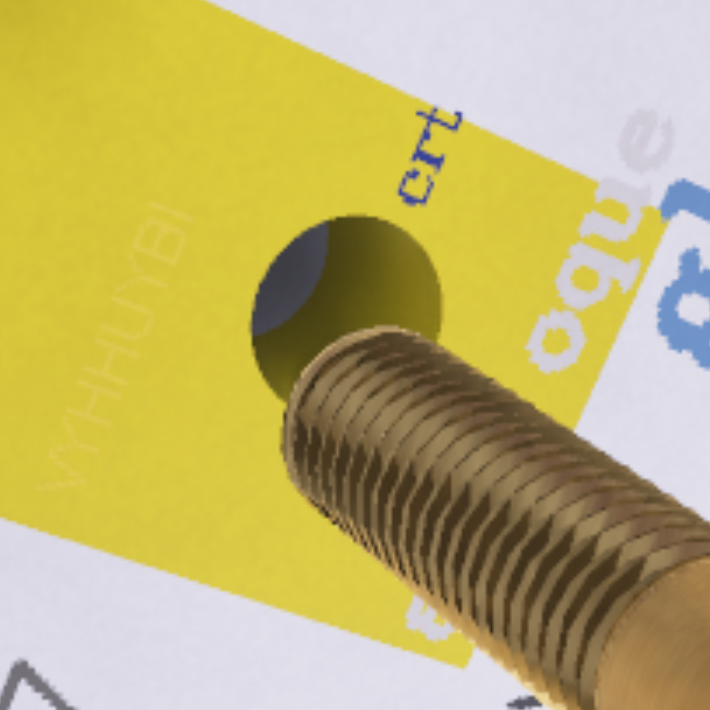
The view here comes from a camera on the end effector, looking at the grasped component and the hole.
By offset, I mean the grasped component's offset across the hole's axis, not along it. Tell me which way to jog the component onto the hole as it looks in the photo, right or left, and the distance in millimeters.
Right, 6.0 millimeters
